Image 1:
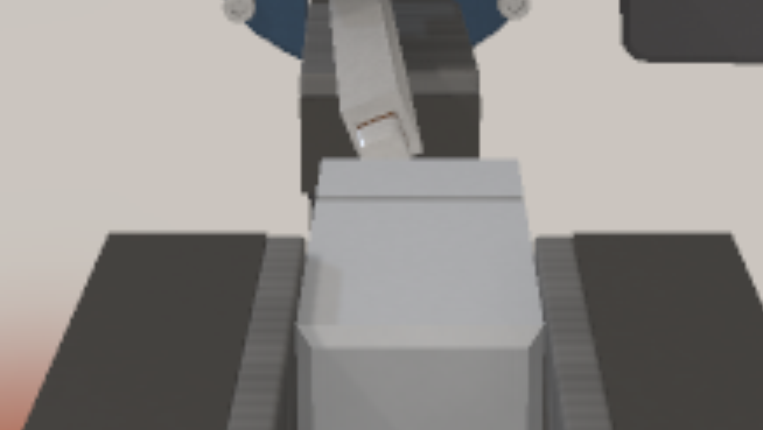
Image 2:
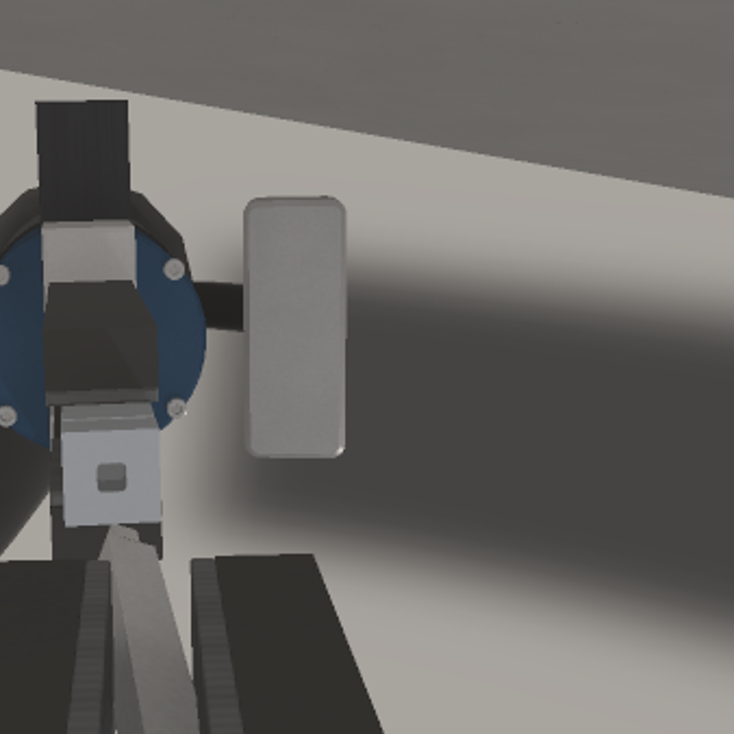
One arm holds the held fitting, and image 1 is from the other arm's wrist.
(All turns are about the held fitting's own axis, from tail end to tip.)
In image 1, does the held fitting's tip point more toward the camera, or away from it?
toward

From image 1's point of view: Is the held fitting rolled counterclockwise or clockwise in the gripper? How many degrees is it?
counterclockwise, 21.1 degrees
